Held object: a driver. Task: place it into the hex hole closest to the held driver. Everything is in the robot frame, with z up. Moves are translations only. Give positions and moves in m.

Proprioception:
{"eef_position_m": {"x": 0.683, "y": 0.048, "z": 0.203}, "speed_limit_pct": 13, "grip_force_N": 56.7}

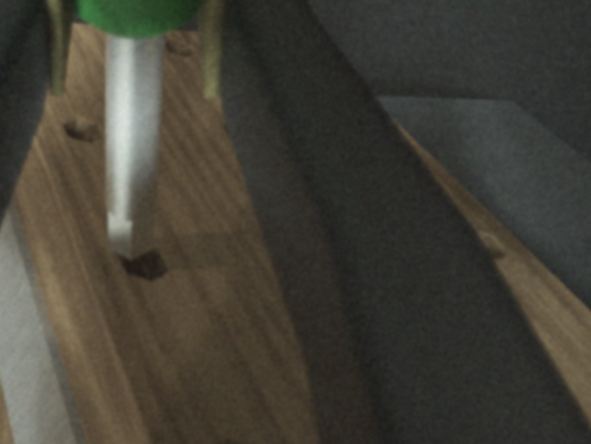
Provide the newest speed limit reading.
13%

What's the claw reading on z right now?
0.203 m
